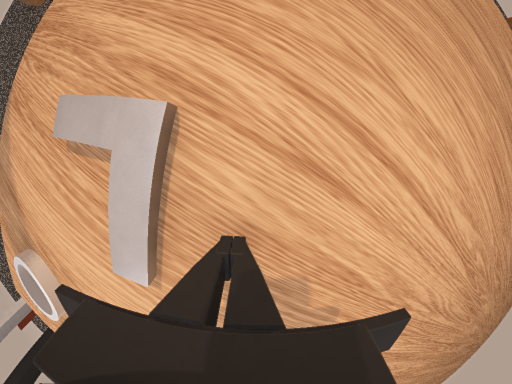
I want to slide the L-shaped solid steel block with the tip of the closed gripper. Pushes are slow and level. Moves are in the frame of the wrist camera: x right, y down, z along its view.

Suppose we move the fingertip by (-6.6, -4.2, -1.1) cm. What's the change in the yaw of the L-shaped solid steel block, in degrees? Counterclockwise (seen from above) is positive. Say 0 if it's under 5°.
0
